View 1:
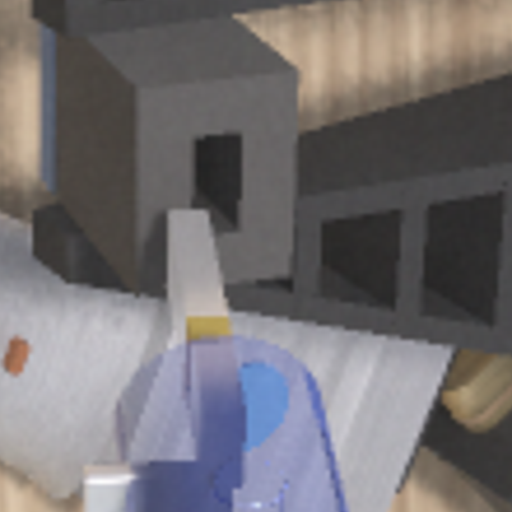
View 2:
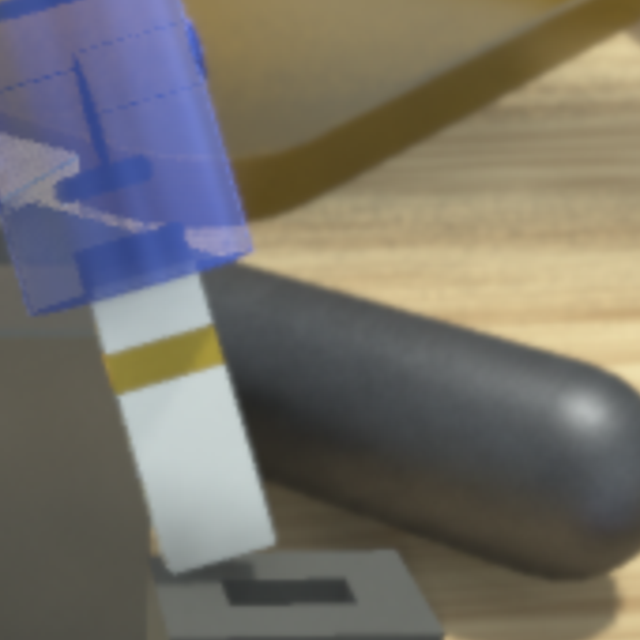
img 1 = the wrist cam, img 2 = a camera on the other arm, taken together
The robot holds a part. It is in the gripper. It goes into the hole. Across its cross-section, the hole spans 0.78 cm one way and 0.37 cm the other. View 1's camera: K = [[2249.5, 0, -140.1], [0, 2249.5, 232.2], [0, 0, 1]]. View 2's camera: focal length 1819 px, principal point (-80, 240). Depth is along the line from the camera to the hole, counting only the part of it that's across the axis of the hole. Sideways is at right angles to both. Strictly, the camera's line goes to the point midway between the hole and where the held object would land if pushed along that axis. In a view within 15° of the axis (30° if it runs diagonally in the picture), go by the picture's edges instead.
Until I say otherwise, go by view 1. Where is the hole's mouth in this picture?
(216, 185)

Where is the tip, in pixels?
(186, 245)

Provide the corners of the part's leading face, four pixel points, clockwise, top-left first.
(167, 209), (206, 206), (204, 280), (165, 282)

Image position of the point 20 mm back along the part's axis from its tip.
(221, 443)

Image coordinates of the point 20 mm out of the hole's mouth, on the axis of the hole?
(332, 302)

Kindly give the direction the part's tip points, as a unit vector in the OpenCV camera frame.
[0.00, -0.63, 0.78]

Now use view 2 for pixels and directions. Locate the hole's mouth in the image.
(288, 591)

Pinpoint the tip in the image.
(220, 555)

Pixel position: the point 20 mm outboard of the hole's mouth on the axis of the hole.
(295, 275)

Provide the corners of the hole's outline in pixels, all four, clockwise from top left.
(220, 580), (345, 578), (358, 603), (229, 606)

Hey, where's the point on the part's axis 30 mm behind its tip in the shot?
(85, 94)

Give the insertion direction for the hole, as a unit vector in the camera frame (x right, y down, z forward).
[0.03, 0.97, 0.24]

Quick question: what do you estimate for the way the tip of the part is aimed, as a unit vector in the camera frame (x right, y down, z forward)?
[0.28, 0.96, 0.00]

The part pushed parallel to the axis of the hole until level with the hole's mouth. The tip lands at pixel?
(219, 574)

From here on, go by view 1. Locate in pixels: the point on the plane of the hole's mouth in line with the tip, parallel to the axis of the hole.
(179, 238)

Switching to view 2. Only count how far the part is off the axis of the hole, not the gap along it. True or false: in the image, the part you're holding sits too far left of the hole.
True

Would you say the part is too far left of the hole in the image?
Yes

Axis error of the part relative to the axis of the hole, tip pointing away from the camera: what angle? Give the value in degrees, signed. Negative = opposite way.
-11

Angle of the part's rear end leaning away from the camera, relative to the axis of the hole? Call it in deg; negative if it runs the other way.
11

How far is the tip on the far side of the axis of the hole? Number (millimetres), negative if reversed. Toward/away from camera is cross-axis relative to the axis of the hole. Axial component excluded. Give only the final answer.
2

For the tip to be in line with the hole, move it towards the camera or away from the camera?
Towards

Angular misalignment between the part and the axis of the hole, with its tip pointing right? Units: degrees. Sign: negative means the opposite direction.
17

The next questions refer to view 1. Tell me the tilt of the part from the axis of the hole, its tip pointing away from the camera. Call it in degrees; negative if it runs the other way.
-3

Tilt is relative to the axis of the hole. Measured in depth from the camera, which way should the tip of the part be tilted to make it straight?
Away from the camera
